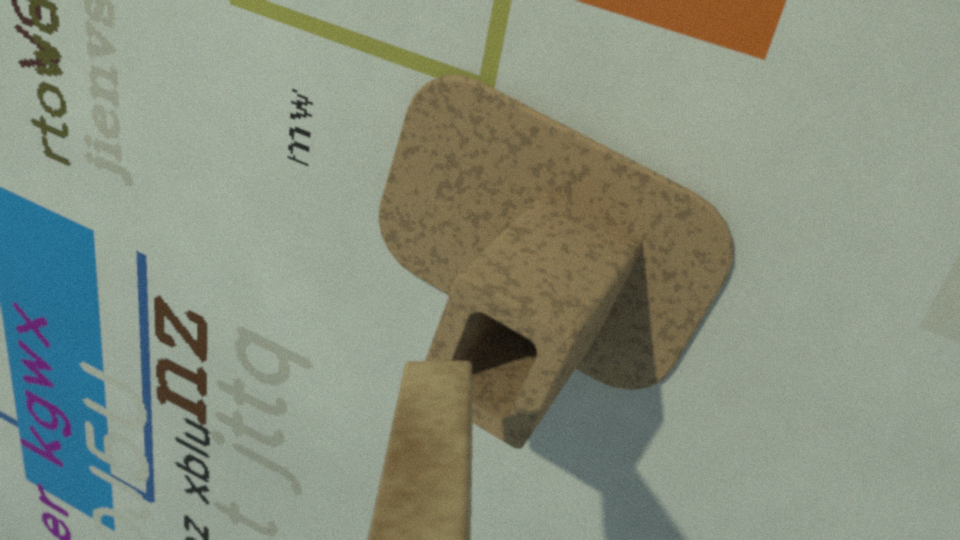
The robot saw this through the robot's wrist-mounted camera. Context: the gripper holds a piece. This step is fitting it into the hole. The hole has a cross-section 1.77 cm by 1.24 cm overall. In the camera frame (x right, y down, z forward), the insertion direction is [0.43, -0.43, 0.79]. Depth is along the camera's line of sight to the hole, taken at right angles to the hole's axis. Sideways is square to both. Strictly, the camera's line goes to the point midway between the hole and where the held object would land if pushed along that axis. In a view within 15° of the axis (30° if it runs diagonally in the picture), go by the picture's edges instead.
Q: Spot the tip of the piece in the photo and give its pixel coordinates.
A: x=439, y=408
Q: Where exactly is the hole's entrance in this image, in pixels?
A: x=489, y=366
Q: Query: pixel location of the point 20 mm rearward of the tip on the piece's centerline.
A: x=431, y=483
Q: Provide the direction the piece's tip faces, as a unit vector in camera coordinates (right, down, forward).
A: [0.00, -0.28, 0.96]
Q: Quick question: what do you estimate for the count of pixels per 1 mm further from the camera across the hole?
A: 4.7
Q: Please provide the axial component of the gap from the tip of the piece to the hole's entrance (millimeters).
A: 22.0
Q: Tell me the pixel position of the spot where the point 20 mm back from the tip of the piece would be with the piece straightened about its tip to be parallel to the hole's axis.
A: x=359, y=503
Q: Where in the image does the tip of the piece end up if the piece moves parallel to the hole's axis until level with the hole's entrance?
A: x=505, y=330
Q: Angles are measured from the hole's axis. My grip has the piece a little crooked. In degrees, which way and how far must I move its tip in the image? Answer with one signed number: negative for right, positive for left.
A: -14°
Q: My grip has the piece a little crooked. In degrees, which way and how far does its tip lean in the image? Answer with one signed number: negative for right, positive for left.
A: 14°
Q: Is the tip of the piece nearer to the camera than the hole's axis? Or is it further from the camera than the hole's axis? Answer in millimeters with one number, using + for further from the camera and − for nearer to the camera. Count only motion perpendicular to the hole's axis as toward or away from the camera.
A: -7.9
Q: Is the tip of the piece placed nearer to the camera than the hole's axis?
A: yes
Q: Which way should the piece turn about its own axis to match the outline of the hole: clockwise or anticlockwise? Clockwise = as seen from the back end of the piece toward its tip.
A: clockwise
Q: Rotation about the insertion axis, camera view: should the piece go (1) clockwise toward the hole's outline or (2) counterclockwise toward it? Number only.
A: 1
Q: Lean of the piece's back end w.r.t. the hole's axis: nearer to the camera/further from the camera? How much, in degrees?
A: 25° nearer
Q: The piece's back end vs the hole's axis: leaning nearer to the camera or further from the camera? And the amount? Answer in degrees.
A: 25° nearer
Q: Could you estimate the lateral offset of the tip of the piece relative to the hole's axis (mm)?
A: 8.1
